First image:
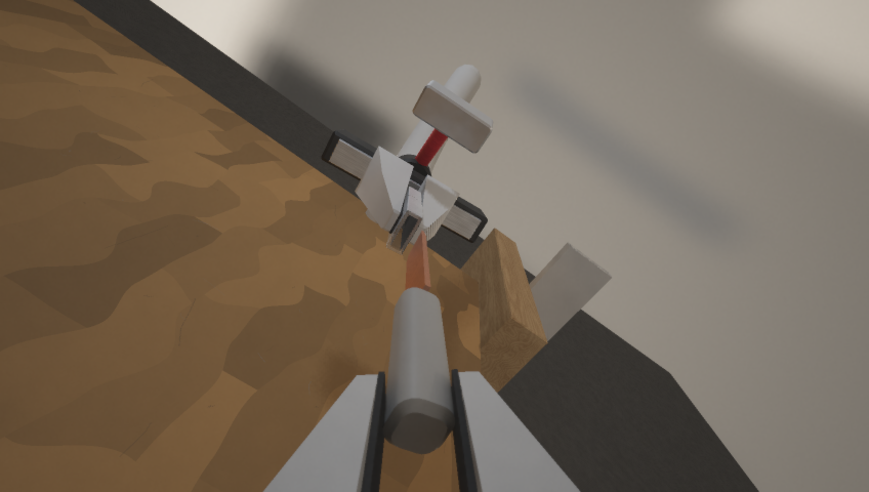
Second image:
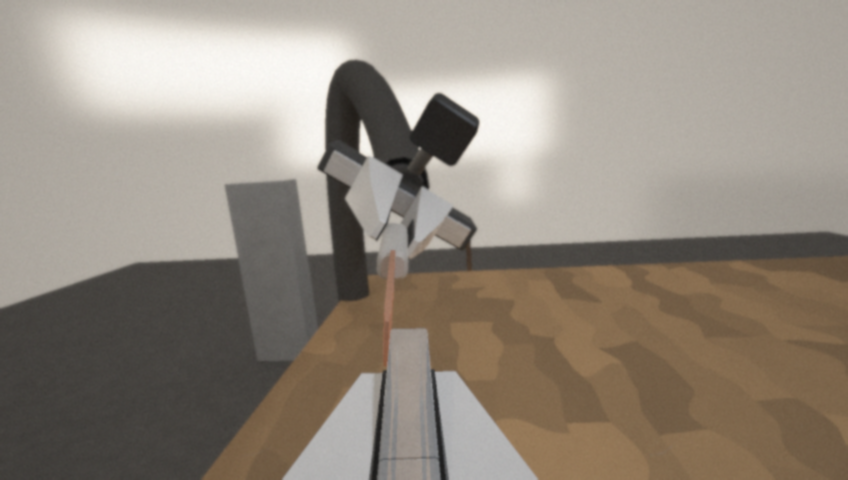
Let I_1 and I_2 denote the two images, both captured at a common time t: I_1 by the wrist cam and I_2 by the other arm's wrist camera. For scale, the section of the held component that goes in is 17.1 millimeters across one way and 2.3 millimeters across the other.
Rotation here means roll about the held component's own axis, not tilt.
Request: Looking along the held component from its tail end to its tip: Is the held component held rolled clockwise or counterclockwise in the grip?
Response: Clockwise
